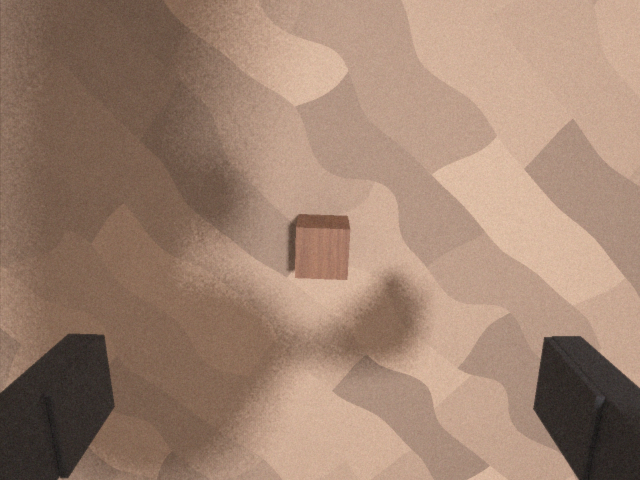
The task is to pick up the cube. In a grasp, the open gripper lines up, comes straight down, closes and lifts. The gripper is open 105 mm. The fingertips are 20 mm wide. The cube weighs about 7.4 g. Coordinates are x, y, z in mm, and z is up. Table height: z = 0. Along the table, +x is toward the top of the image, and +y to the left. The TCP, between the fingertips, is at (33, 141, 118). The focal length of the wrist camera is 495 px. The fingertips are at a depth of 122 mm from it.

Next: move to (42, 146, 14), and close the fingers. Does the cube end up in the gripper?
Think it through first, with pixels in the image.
Open fingertips: (195, 222) and (432, 222)
Their height above the table: 14 mm
Way in: clear.
The fingers overlap it by 9 mm from their tips.
Width at the pads: 22 mm
Once gripped, the pads press on it head-on.
Weight: about 7.4 g
Center of mass: (322, 245), 8 mm horizontally from the middle of where it's gripped
The pads can hold that.
Answer: Yes

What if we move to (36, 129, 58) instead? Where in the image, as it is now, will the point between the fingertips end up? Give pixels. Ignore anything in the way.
(357, 272)

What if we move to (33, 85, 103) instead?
(529, 343)

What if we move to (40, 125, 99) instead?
(381, 313)

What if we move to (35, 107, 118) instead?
(464, 365)
